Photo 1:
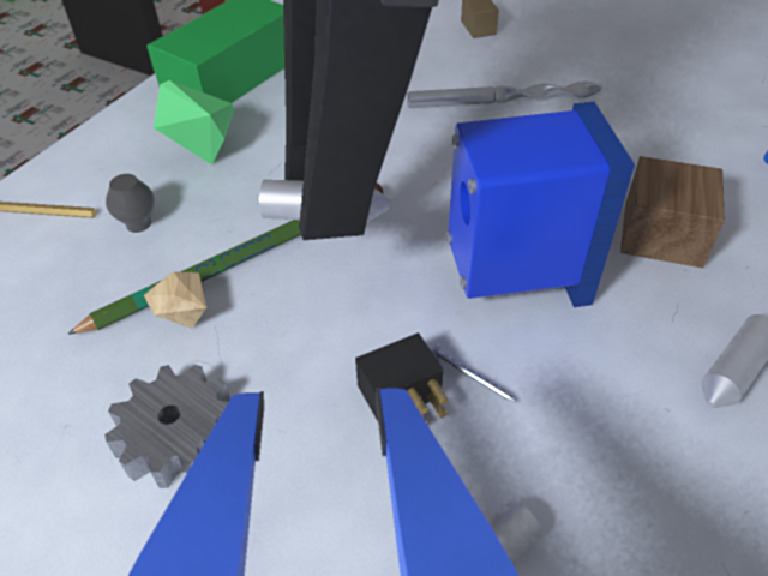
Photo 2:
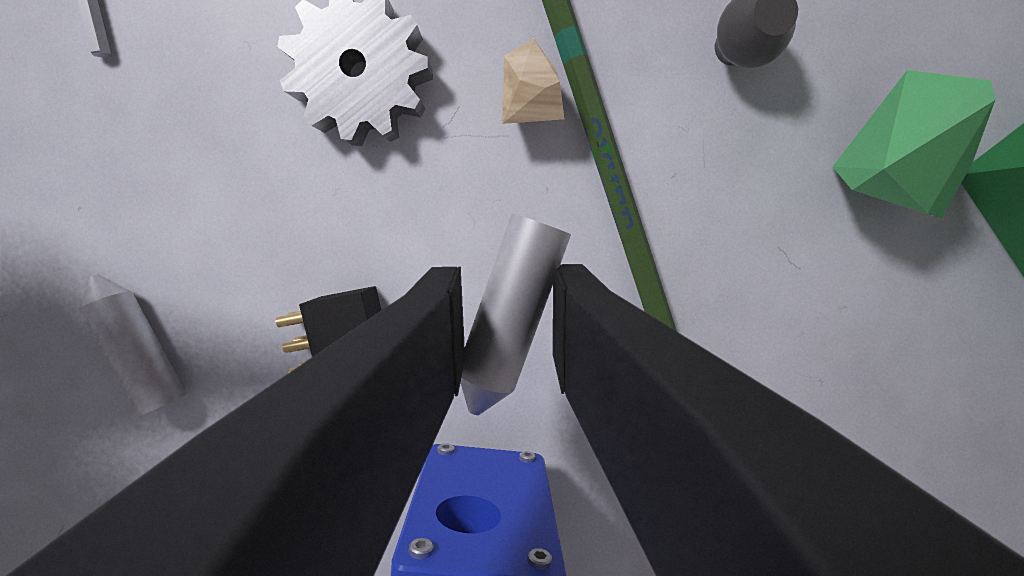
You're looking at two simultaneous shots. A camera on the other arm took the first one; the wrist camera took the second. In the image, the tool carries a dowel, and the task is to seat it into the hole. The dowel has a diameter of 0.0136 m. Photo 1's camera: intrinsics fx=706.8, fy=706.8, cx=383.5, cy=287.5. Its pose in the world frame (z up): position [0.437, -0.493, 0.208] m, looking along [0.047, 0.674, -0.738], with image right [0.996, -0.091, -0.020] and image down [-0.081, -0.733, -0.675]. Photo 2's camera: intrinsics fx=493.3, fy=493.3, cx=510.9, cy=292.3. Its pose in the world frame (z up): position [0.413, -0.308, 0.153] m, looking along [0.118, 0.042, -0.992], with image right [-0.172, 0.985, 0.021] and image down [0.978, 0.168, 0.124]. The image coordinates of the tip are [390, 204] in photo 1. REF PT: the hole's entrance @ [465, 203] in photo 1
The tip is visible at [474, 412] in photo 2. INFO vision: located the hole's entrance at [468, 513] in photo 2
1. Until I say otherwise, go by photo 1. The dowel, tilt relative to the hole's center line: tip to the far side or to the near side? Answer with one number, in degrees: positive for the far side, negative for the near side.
-9
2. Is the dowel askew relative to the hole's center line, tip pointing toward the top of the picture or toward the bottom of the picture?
down
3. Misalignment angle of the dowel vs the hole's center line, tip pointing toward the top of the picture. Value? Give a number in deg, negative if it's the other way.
-9
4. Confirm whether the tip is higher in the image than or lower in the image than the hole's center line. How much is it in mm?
higher, 3 mm
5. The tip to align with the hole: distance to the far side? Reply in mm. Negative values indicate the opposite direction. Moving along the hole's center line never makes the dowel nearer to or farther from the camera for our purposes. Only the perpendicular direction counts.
4
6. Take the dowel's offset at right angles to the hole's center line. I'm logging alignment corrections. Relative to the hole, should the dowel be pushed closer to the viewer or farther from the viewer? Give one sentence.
It should be pushed farther from the viewer.
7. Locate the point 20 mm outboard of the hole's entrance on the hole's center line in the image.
[409, 210]
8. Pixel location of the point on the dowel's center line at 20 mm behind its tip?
[333, 201]
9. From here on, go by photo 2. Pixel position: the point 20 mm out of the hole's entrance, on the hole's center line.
[477, 434]
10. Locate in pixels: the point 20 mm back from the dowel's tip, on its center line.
[503, 329]
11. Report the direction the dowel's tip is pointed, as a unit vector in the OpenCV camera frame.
[-0.33, 0.94, 0.12]
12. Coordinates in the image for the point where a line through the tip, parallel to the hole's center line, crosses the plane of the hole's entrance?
[462, 524]
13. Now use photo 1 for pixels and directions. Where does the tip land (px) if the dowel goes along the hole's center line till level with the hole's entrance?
[466, 195]
